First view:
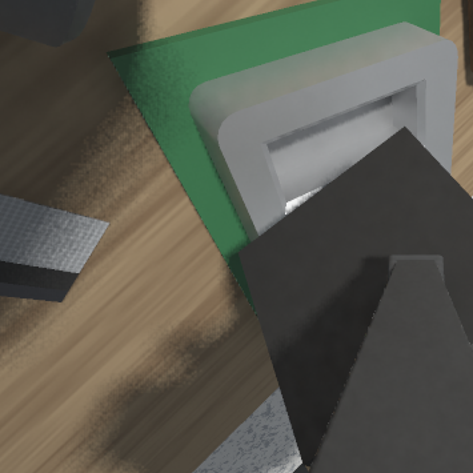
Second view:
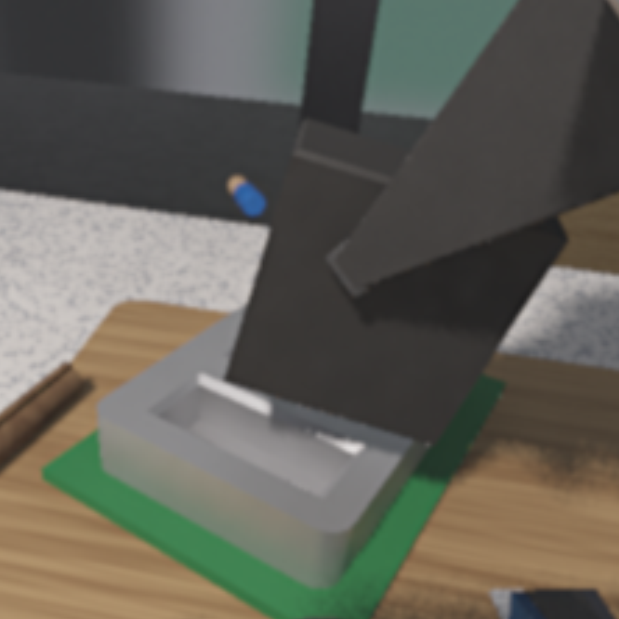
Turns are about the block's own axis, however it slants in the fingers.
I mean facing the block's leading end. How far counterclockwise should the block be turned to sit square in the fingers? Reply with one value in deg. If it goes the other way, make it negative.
25
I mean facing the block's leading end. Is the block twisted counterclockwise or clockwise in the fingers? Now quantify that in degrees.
Clockwise, 25°
